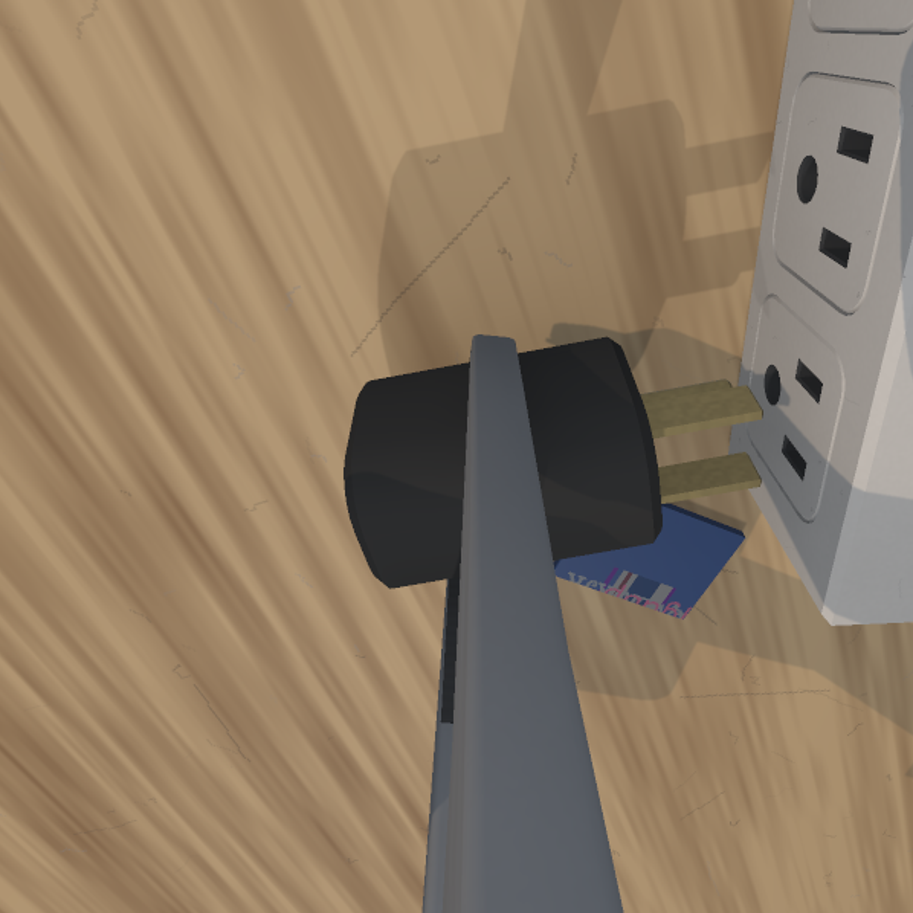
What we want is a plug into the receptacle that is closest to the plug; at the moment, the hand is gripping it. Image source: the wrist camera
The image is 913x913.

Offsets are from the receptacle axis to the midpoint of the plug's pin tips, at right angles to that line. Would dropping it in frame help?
No
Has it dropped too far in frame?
Yes
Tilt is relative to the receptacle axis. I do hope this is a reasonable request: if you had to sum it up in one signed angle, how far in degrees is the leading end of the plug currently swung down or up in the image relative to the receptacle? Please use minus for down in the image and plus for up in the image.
+8°
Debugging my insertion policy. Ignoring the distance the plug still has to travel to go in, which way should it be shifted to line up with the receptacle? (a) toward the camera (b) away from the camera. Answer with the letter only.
a
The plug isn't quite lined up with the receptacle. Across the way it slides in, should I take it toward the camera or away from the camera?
toward
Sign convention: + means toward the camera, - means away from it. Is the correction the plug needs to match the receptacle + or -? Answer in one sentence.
The correction is +.
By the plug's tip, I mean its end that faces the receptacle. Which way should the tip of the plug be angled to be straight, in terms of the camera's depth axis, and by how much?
Away from the camera, 5°
